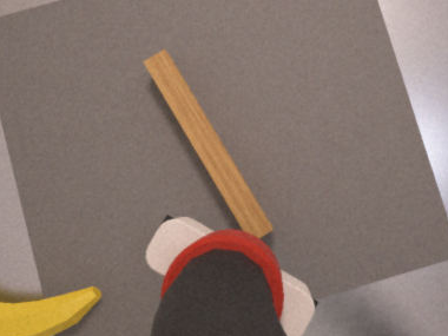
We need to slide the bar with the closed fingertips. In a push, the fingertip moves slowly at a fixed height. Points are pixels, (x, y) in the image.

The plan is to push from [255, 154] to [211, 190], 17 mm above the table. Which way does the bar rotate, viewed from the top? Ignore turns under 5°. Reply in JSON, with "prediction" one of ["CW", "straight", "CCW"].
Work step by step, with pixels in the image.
In the image, it goes mostly left.
The center of mass is at [209, 146].
The push's line passes below the center of mass.
Pushing left, below the center of mass, turns it clockwise.
Answer: {"prediction": "CW"}
